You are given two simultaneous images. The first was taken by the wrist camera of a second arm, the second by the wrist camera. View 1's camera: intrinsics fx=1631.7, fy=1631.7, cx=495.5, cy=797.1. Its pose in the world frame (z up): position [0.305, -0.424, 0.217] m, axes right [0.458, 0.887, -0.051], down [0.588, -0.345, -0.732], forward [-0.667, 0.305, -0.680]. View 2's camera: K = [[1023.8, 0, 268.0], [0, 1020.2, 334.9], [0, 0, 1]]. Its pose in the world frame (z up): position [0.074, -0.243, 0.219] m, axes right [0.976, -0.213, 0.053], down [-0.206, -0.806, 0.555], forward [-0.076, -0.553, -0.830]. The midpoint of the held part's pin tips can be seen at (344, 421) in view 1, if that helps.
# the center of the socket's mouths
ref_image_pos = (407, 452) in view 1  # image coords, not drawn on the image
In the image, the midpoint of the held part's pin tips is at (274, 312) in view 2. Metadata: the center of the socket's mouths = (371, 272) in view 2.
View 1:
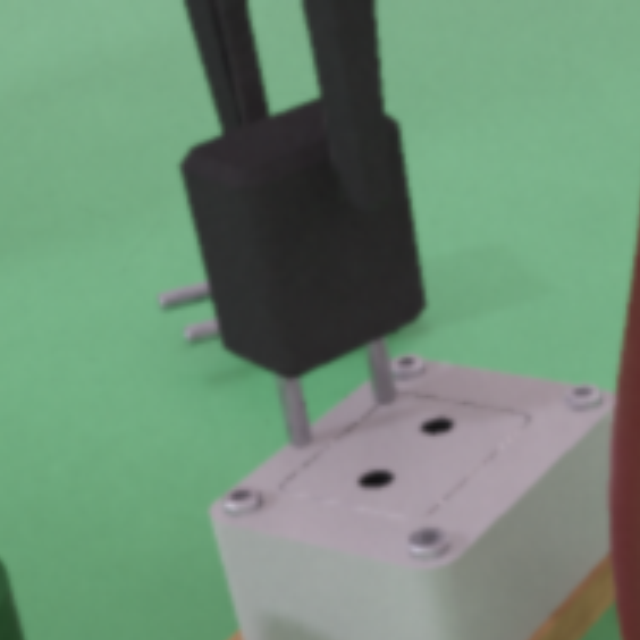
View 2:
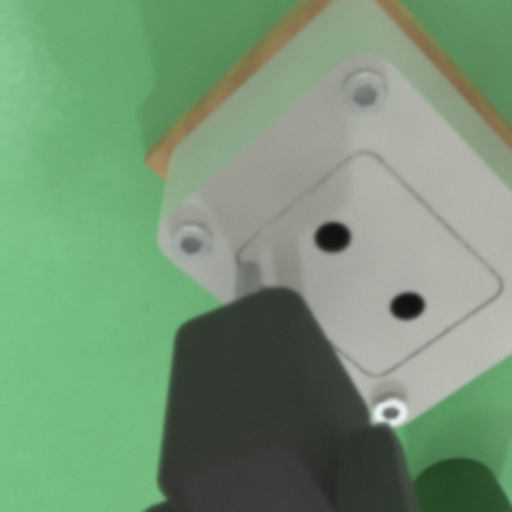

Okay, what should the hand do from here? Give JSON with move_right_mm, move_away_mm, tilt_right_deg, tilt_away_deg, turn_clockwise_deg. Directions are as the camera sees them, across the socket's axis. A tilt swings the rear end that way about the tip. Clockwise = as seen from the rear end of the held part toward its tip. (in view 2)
{"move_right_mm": 16.6, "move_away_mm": -6.5, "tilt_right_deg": 0, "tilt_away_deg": 0, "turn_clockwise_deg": -17}
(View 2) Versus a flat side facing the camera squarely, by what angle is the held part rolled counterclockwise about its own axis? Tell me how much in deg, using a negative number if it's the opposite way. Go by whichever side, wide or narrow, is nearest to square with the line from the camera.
26
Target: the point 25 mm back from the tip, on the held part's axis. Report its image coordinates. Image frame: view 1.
(317, 285)
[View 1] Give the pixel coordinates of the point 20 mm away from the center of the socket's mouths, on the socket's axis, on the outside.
(388, 342)
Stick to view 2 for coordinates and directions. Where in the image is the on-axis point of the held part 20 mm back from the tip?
(274, 387)
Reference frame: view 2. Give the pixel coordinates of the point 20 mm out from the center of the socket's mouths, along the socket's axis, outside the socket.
(381, 345)
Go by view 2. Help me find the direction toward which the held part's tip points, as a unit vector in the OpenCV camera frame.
[0.00, -0.60, 0.80]
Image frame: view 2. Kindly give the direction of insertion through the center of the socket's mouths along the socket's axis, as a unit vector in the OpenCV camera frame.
[0.00, -0.60, 0.80]
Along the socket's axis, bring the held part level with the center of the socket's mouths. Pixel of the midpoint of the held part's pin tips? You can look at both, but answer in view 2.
(274, 311)
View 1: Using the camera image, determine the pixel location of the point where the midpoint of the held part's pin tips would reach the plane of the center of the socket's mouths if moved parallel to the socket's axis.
(344, 421)
